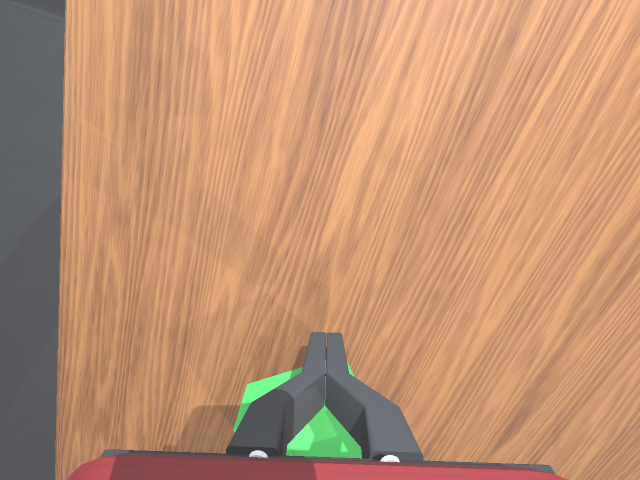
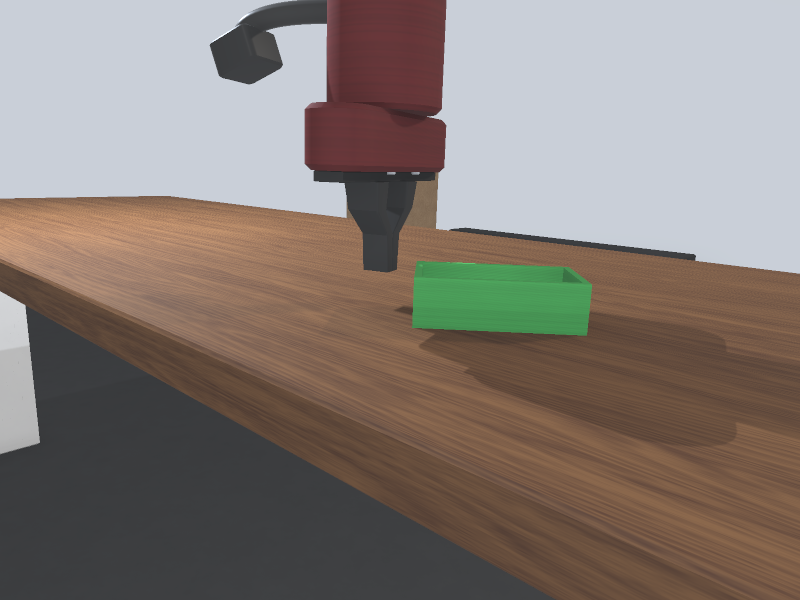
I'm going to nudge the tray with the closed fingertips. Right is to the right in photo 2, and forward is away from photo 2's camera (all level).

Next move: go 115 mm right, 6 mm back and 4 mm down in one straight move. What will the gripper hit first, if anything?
The tray
